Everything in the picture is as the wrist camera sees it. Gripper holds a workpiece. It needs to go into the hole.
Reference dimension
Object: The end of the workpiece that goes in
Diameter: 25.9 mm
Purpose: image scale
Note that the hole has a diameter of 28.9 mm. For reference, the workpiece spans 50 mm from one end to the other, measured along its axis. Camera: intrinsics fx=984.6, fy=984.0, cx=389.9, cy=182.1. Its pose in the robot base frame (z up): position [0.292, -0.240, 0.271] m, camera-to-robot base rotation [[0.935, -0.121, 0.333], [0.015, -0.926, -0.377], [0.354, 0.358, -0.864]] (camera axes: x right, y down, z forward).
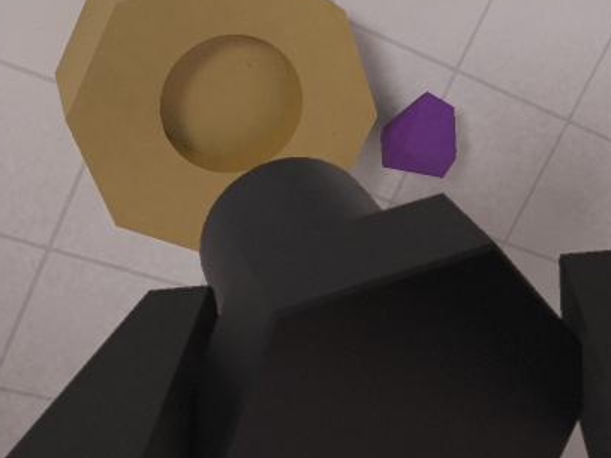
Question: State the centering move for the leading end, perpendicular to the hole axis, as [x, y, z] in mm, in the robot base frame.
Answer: [5.6, 0.5, 0.0]
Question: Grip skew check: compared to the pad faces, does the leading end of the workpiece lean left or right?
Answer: Left
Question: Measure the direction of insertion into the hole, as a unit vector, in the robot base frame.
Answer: [0.00, 0.00, -1.00]
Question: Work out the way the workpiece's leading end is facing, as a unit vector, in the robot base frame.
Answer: [0.00, 0.01, -1.00]
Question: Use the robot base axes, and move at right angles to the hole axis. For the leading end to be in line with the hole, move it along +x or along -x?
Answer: +x
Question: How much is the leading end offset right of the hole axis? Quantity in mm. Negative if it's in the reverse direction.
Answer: -5.6
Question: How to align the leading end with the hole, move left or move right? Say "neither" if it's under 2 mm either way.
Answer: Right
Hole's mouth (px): [233, 105]
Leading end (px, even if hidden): [286, 235]
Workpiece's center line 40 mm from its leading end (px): [381, 387]
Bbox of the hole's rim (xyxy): [160, 34, 302, 172]
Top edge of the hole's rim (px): [228, 34]
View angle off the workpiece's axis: 29°
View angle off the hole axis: 21°
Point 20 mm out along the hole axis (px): [256, 137]
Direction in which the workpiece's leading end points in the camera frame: [-0.35, -0.37, 0.86]
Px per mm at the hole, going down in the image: 4.8
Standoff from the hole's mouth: 61.4 mm
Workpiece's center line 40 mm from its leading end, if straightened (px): [382, 383]
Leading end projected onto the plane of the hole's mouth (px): [205, 110]
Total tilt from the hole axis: 1°
